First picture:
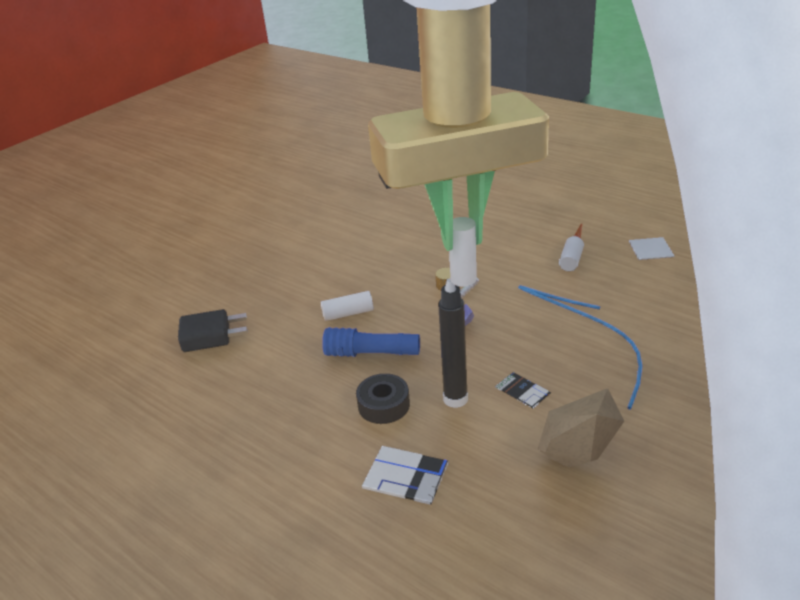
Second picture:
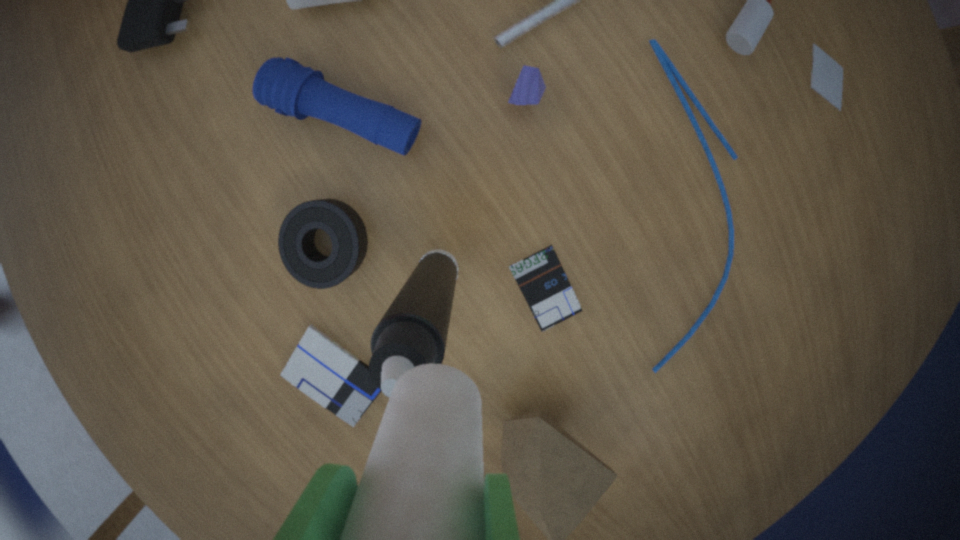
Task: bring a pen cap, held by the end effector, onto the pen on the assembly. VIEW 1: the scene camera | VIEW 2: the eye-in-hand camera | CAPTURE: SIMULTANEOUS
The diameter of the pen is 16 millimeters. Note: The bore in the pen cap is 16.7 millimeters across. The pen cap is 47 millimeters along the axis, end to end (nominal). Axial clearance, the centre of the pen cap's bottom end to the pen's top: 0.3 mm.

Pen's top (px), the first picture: (450, 280)
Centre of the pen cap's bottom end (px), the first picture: (463, 279)
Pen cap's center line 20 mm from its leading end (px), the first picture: (462, 256)
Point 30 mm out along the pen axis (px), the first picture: (448, 245)
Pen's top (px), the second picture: (392, 388)
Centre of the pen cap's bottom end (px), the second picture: (436, 402)
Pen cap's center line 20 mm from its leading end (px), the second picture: (426, 463)
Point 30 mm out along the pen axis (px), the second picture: (356, 483)
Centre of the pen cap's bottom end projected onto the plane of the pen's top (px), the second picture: (436, 401)
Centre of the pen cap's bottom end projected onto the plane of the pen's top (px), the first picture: (463, 279)

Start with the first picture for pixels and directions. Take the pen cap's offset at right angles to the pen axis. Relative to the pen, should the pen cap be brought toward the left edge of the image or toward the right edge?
It should be brought toward the left edge.

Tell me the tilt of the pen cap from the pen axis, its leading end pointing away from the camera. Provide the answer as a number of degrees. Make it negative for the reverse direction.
1
